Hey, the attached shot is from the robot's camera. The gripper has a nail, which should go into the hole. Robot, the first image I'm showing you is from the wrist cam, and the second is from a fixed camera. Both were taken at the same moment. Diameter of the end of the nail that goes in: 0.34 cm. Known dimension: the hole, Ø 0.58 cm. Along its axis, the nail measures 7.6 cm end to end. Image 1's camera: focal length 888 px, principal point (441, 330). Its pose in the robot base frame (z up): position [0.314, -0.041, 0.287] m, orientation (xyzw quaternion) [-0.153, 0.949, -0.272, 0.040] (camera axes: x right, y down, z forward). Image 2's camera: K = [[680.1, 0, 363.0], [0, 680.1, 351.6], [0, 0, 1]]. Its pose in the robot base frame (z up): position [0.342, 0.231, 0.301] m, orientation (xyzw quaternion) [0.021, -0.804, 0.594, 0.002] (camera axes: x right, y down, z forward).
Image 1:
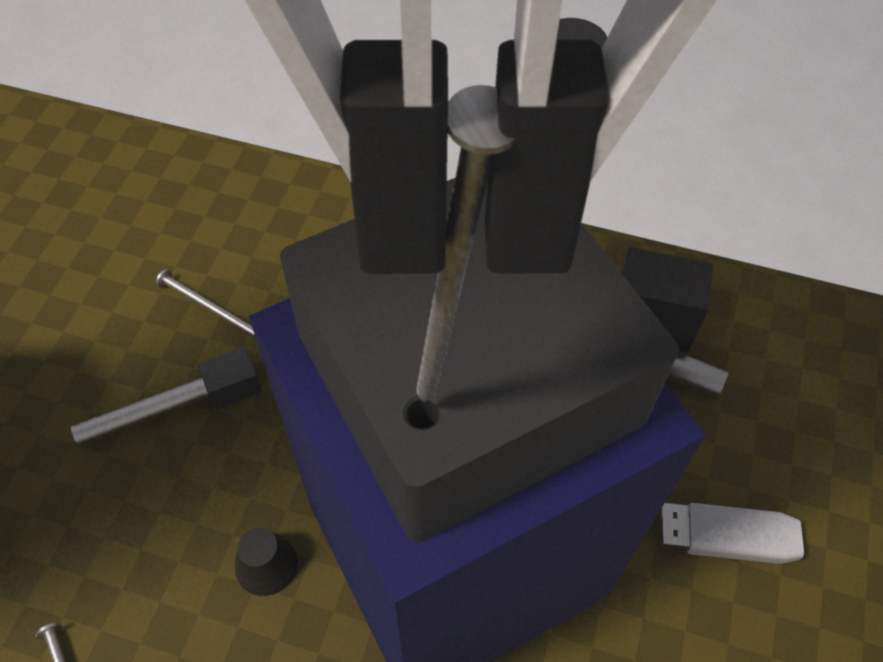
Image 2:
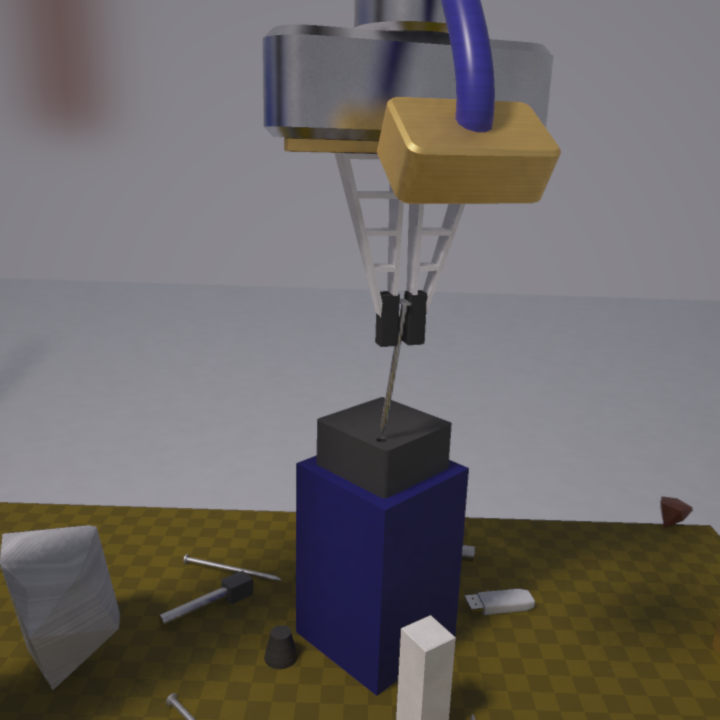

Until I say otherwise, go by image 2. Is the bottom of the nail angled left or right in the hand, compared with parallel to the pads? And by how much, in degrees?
left, 4.9°
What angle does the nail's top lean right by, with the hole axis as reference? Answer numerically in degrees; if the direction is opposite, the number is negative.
6.7
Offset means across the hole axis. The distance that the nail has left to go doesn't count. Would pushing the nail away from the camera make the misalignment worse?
Yes
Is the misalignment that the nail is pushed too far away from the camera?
Yes
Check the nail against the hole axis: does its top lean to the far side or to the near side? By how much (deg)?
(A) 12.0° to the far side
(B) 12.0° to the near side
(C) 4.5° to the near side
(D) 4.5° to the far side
C
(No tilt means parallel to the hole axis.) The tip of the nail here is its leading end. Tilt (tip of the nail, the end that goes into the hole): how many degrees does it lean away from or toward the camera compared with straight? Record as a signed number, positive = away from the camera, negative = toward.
4.5°
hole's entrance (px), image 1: (422, 412)
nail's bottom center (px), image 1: (424, 401)
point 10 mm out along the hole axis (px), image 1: (422, 385)
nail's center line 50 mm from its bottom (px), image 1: (455, 253)
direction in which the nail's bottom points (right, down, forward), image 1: [-0.09, 0.43, 0.90]
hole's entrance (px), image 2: (381, 439)
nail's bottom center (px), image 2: (382, 433)
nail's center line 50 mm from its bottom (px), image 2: (397, 348)
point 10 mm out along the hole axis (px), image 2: (382, 422)
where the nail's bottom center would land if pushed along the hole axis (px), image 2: (381, 439)
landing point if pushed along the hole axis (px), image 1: (424, 409)
